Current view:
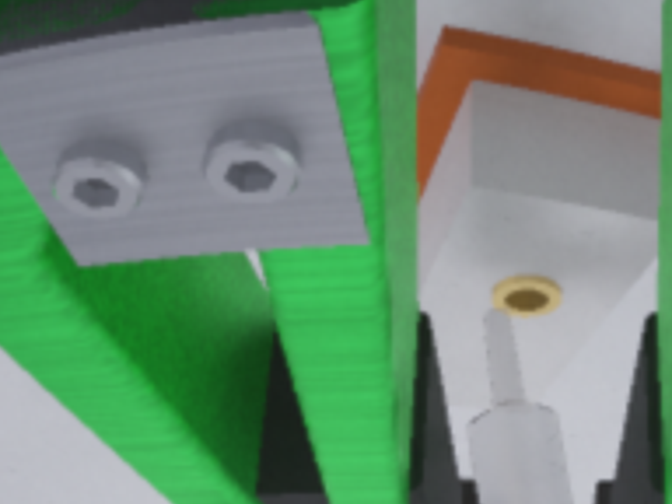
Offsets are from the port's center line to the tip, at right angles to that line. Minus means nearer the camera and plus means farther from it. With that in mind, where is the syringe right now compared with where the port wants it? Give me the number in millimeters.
-12 mm
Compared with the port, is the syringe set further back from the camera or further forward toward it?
Further forward
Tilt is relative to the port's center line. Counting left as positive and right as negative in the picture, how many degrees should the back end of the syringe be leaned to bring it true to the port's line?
7°
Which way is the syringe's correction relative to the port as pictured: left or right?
Right
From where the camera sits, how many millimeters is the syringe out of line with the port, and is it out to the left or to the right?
5 mm, to the left
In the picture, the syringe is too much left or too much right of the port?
Too much left
